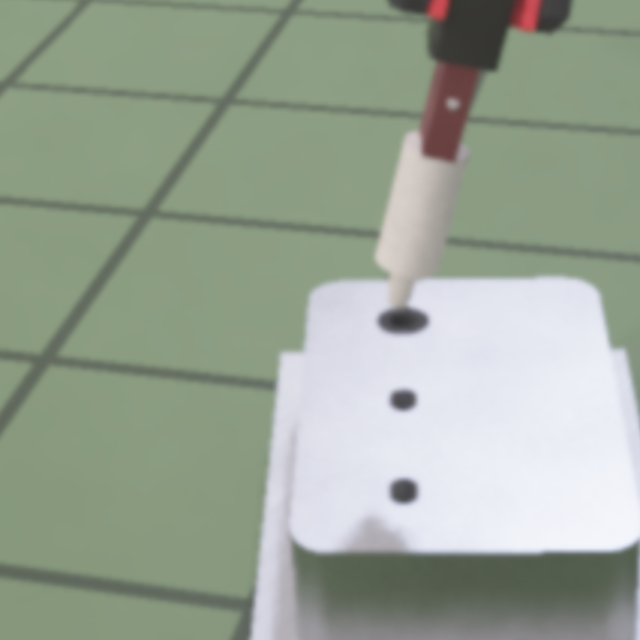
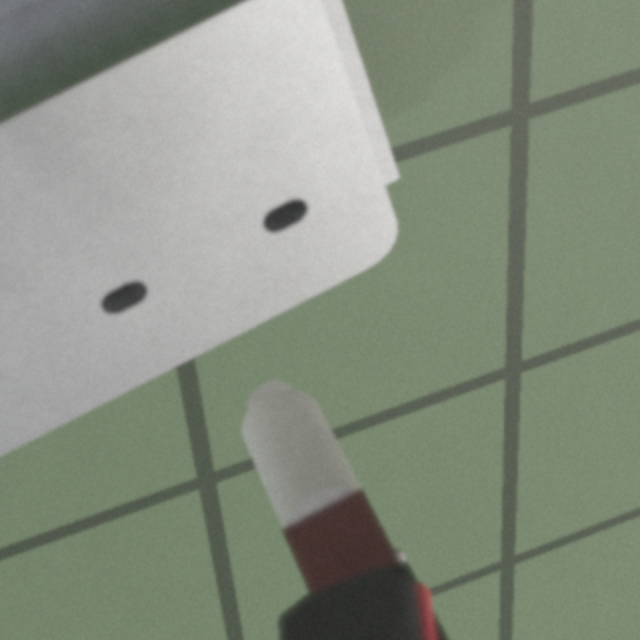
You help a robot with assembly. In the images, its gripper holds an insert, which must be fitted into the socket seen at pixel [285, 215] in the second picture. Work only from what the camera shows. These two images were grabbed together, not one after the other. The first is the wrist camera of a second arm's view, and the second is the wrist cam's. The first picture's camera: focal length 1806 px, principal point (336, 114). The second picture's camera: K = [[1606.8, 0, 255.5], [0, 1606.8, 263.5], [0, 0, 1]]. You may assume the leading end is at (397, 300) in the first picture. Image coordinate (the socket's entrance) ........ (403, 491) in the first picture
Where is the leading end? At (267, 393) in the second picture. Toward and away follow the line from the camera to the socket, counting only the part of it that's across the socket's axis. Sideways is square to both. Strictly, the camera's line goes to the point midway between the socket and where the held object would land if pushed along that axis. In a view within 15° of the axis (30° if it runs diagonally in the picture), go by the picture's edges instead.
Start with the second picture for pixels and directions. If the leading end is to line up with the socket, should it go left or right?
Right
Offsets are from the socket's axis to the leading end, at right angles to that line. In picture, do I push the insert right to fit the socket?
Yes
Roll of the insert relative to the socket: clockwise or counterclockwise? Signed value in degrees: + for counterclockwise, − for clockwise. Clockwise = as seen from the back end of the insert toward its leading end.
1
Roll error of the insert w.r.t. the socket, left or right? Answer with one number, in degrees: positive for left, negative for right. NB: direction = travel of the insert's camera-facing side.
1
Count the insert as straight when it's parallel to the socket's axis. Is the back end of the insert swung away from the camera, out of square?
No
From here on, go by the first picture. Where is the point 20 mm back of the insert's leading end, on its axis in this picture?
(435, 151)
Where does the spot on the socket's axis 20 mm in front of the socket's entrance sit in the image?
(400, 347)
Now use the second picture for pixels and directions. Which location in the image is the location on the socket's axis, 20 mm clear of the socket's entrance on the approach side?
(362, 341)
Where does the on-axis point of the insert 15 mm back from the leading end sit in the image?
(311, 484)
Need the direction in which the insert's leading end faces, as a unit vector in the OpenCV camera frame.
[-0.25, -0.47, 0.85]
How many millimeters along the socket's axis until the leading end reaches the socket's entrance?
19.9 mm
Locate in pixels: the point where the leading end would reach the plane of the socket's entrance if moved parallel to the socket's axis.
(198, 263)
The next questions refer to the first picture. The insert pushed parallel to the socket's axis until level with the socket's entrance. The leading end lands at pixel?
(400, 439)
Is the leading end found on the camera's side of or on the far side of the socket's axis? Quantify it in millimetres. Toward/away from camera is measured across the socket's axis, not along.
10.4 mm to the far side
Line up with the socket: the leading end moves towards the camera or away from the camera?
Towards
